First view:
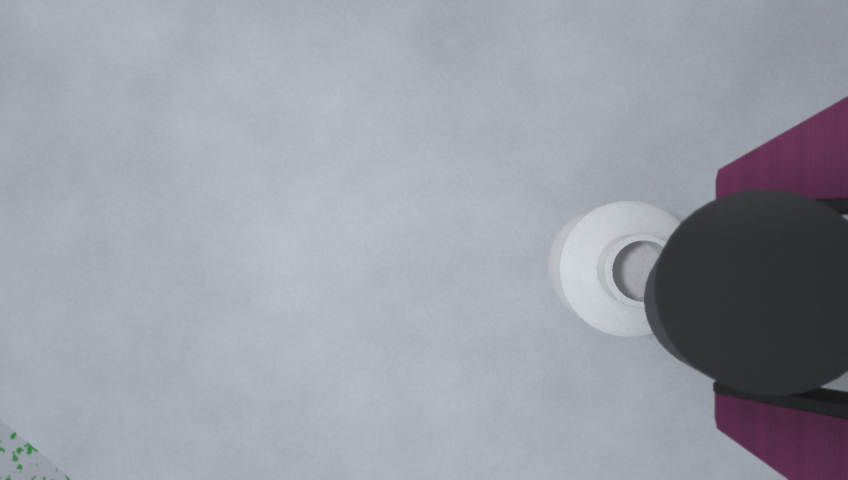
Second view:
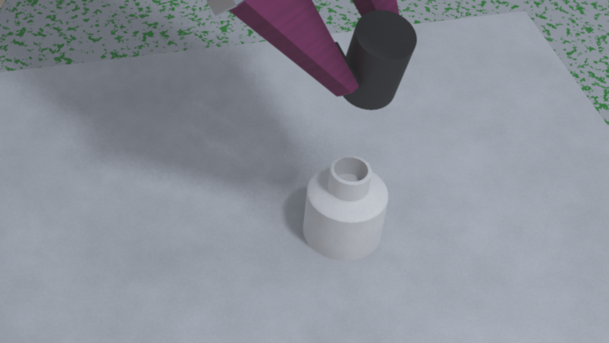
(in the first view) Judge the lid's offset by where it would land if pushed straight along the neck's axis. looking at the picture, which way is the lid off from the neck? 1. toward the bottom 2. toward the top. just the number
1
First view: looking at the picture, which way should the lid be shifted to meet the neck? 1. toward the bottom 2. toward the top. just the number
2
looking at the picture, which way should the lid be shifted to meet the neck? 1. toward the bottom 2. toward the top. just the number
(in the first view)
2
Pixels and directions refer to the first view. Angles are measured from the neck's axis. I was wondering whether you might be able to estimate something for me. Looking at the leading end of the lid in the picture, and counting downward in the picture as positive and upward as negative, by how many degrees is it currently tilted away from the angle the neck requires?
+5°
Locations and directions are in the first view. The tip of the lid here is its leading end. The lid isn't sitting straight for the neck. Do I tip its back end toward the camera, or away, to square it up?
Away
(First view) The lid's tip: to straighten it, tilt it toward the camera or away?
Toward, by 14°.
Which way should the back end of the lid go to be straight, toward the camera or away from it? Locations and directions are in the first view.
Away from the camera, by 14°.
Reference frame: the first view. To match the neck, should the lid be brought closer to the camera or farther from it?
Closer
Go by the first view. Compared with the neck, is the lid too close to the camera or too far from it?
Too far
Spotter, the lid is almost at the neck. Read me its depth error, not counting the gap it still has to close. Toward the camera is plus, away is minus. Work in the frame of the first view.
-0.8 mm
